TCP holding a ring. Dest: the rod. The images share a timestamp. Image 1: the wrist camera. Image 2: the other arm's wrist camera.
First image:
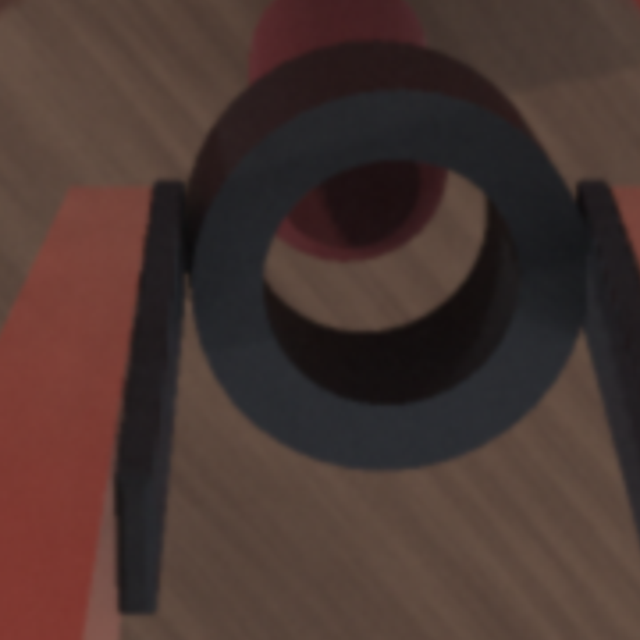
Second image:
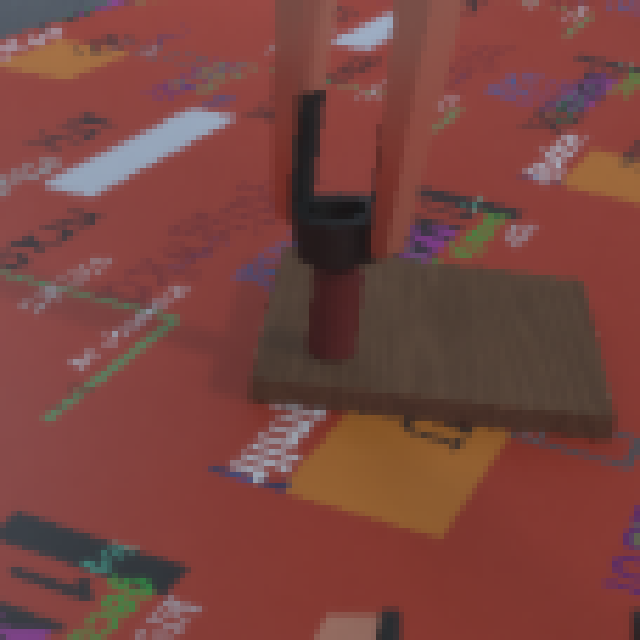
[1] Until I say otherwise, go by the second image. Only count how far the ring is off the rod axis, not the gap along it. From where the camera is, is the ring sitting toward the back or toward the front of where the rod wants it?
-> back

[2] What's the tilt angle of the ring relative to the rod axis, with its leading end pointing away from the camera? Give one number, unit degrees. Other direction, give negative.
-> 1

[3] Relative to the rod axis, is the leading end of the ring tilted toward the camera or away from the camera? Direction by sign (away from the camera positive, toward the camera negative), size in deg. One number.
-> 1

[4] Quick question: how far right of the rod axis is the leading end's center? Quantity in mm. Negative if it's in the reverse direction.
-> 0

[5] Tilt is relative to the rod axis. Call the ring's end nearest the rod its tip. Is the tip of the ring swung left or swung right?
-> It's swung right.

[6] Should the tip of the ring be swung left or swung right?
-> It should be swung left.
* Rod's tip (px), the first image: [347, 181]
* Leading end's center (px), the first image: [367, 218]
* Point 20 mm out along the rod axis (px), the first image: [359, 344]
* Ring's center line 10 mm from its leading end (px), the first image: [391, 280]
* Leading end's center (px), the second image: [339, 251]
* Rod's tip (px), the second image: [339, 267]
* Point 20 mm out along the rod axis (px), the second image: [348, 184]
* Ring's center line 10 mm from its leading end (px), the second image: [338, 210]
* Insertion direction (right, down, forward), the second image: [-0.13, 0.87, 0.48]
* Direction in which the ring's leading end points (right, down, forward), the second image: [-0.01, 0.86, 0.51]
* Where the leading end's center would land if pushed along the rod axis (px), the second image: [338, 265]
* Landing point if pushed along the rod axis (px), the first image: [365, 194]
